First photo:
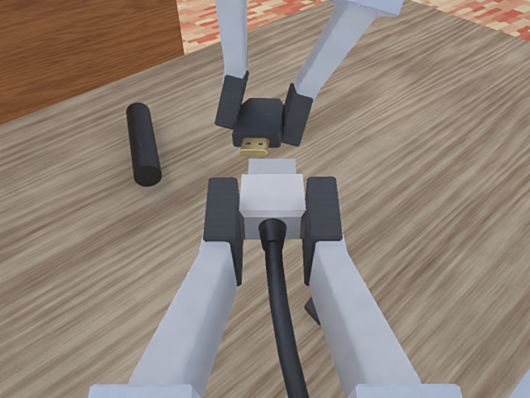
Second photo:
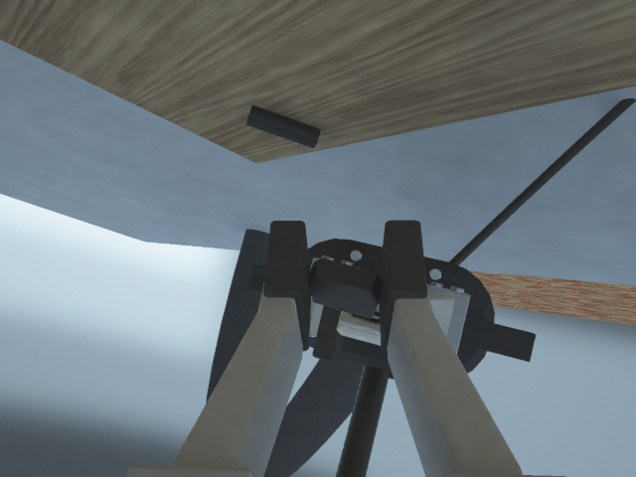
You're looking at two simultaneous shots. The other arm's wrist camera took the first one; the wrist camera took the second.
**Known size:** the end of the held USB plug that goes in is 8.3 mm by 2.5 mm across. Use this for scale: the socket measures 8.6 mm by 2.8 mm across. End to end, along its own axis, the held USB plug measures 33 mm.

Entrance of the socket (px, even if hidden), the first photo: x=272, y=167
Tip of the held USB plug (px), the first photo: x=253, y=153
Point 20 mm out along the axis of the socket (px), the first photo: x=271, y=129
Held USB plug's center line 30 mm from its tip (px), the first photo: x=263, y=106
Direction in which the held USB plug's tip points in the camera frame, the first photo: [-0.10, 0.63, -0.77]
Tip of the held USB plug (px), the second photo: x=343, y=306
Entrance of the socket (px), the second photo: x=366, y=314
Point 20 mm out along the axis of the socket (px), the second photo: x=362, y=301
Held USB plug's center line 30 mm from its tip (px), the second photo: x=345, y=277
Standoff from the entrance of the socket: 6.6 mm
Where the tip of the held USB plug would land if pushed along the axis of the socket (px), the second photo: x=346, y=310
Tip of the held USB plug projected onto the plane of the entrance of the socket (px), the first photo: x=252, y=167
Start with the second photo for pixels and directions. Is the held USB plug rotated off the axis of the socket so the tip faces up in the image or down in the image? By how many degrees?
Down, 1 degree
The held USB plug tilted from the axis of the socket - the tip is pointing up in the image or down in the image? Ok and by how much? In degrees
Down, 1 degree
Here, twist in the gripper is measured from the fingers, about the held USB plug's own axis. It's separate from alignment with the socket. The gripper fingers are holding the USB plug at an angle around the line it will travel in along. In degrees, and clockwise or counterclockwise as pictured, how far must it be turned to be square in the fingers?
16 degrees, counterclockwise
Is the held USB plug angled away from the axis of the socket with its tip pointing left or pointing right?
Left
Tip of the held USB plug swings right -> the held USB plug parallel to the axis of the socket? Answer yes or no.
Yes
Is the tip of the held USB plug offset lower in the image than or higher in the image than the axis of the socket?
Higher
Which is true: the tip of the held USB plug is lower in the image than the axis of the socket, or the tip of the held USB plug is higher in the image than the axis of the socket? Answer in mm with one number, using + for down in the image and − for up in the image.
-1.1
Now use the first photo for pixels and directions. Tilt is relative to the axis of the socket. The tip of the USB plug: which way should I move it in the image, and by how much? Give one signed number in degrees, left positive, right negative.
-5°
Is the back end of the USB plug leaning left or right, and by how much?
Right, 5°
